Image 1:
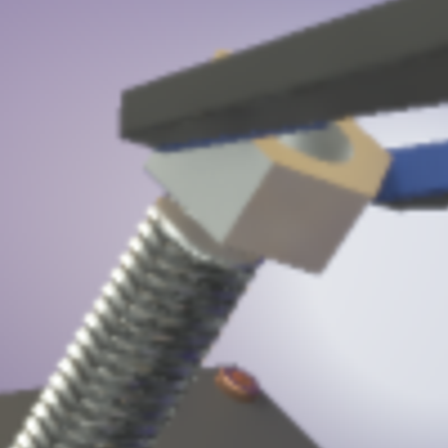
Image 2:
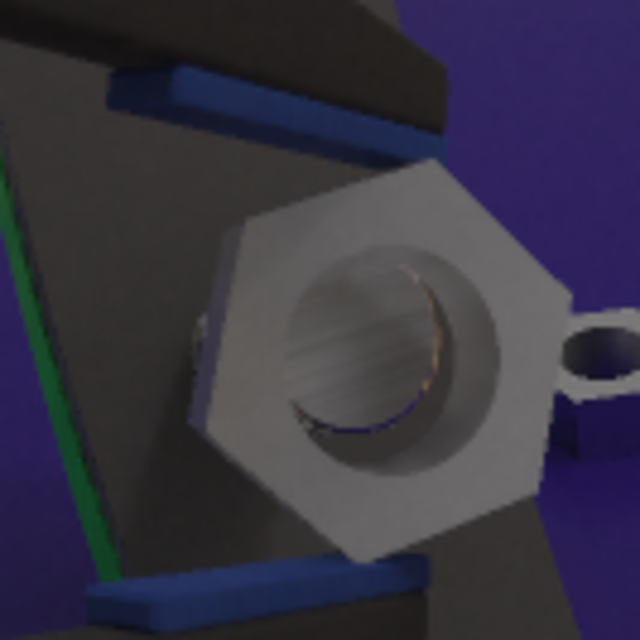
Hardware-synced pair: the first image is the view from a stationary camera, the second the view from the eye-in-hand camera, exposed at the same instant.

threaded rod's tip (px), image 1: (212,227)
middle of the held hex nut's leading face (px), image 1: (243,203)
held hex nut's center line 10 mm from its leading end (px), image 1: (282,143)
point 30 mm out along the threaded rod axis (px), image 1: (321,41)
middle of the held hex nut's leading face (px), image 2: (357,359)
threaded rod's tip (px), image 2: (353,339)
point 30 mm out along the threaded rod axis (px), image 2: (446,322)
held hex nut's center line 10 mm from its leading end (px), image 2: (382,360)
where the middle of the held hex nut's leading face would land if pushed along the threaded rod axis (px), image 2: (345,360)
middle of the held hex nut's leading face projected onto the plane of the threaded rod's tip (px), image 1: (226,232)

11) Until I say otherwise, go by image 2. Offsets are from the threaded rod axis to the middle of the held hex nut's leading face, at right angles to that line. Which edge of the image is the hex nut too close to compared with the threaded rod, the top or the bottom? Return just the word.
bottom

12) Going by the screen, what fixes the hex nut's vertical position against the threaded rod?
Bring it higher

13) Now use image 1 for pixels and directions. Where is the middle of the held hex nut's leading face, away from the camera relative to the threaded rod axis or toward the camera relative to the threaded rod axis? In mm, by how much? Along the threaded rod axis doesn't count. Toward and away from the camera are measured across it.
away, 1 mm

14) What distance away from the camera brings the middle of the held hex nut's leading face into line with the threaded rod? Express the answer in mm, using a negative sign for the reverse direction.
-1
